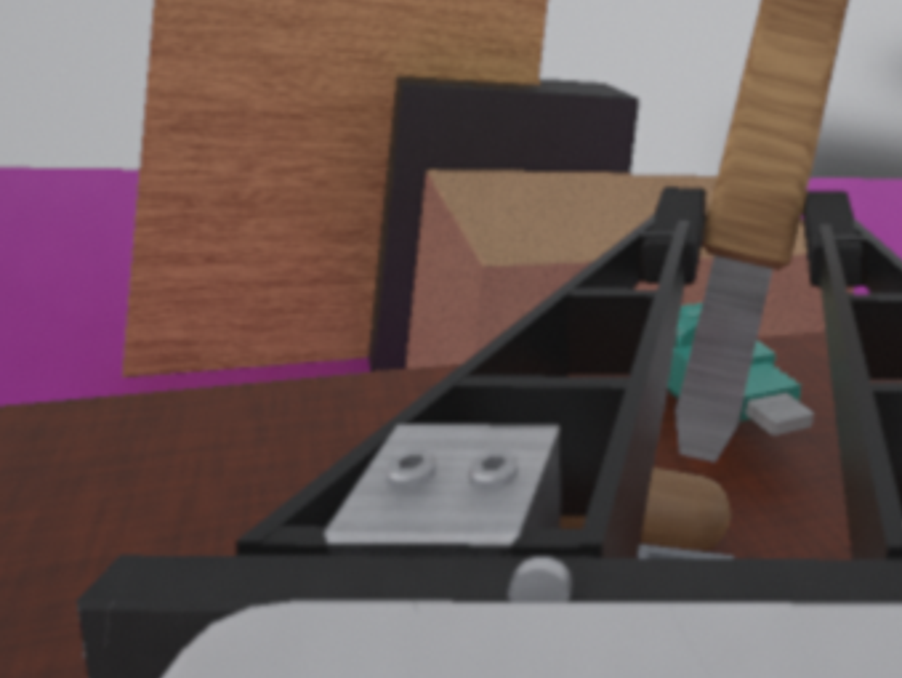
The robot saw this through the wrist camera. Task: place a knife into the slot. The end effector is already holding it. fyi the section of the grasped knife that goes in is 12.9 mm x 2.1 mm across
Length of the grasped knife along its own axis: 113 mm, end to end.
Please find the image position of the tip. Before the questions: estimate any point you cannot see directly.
(697, 457)
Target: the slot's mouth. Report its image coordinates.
(683, 564)
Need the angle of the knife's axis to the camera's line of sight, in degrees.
76.7
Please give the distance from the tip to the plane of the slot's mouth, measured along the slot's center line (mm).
24
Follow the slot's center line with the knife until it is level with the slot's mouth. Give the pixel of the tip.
(683, 567)
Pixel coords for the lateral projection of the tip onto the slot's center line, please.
(697, 454)
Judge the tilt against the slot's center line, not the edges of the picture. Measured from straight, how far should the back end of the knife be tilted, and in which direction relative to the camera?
14.9°, toward the camera
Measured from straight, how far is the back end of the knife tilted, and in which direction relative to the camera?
14.9°, away from the camera
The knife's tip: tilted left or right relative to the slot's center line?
Left
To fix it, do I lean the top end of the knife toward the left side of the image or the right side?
Left side
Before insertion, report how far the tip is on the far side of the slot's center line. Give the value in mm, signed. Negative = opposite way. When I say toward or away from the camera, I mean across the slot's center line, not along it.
-1
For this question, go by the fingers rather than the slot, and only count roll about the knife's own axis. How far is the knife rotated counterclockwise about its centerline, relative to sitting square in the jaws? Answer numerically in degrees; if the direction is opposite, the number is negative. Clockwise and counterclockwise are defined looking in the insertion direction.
1.4
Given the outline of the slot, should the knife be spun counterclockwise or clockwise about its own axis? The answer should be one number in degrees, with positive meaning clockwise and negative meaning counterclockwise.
1.3
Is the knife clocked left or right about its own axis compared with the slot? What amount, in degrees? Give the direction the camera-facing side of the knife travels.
1.3 deg right
